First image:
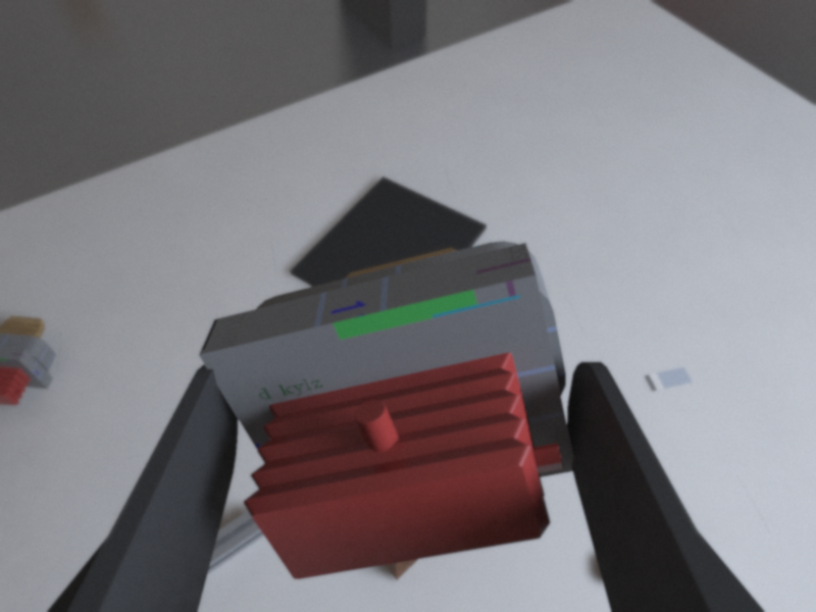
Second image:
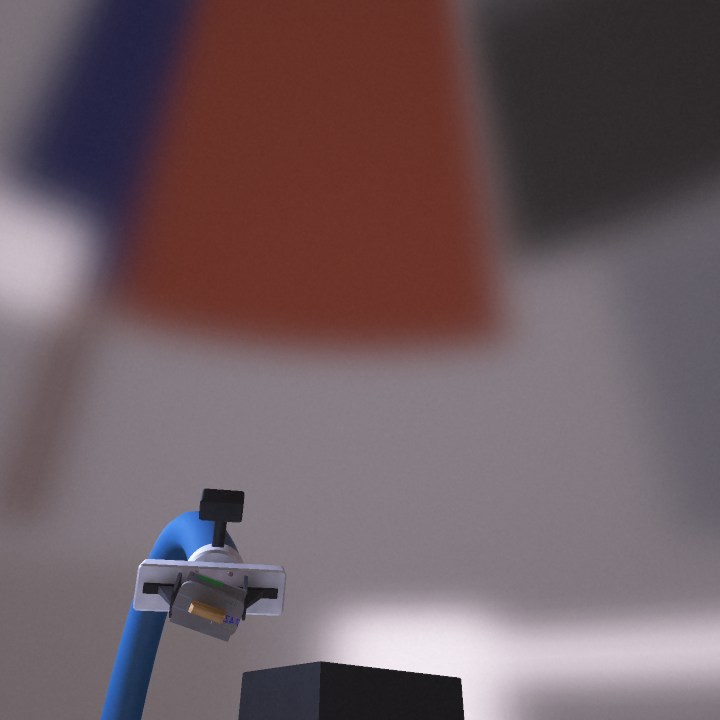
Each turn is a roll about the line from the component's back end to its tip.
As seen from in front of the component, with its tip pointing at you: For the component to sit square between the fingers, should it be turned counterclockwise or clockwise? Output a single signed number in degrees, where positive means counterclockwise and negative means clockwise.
16.2
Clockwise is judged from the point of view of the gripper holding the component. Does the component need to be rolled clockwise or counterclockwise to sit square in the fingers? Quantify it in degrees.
Clockwise, 16.2°
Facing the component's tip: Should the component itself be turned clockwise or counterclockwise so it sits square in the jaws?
Counterclockwise
